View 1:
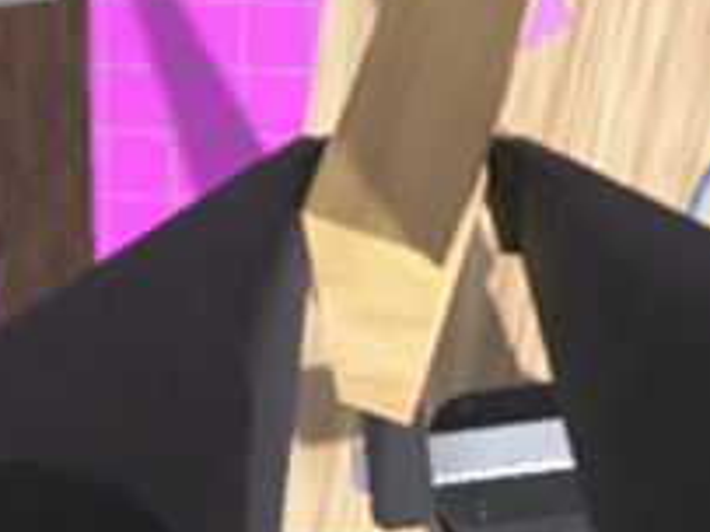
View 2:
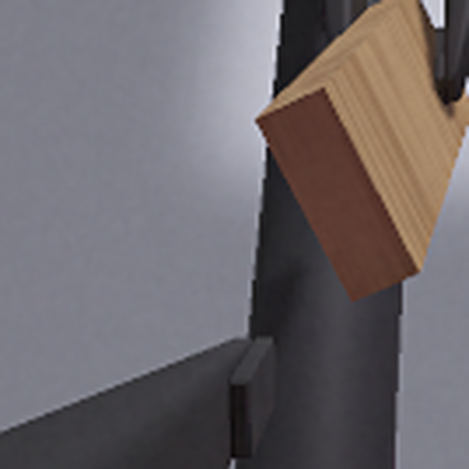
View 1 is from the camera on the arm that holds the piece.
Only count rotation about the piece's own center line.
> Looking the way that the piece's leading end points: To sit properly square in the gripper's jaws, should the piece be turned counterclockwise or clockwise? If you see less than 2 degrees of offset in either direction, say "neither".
counterclockwise

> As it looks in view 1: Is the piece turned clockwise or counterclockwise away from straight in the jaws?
clockwise

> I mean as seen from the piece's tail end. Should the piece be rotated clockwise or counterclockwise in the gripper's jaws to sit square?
counterclockwise

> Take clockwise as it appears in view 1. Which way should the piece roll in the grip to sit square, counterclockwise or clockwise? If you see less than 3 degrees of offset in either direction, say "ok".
counterclockwise

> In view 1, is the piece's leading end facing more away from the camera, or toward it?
away
